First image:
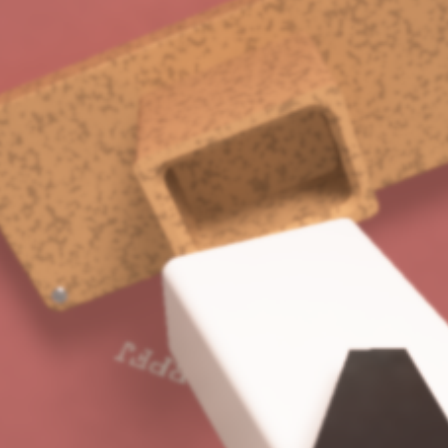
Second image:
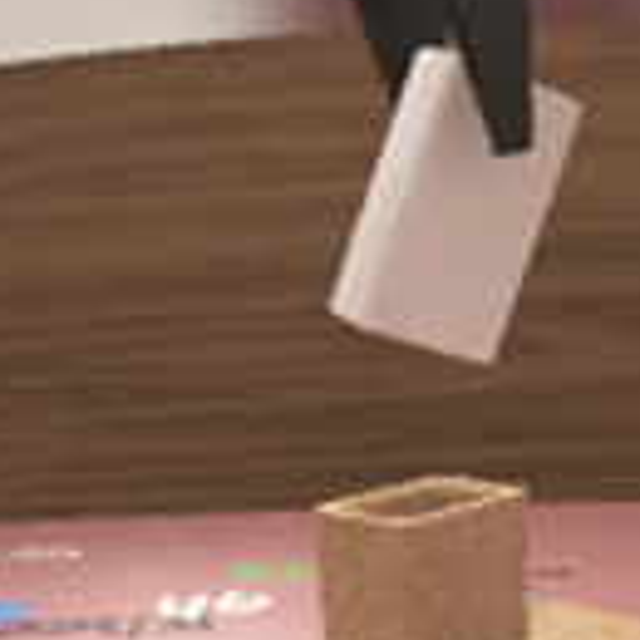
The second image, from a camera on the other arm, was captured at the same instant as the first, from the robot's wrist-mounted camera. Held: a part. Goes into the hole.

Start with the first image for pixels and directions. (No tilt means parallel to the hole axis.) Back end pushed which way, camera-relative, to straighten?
Toward the camera.
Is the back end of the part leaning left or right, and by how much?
Right, 17°
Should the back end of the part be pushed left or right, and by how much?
Left, 17°
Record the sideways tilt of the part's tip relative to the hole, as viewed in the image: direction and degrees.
Left, 17°
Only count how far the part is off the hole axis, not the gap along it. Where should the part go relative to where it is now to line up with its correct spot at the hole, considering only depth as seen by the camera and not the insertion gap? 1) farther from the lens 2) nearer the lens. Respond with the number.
2
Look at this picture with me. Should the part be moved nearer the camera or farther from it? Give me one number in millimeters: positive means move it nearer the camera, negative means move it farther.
+2 mm
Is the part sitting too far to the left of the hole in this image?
Yes
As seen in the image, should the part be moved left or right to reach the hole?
Right
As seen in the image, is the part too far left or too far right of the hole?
Too far left
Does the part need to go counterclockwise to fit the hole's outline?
Yes
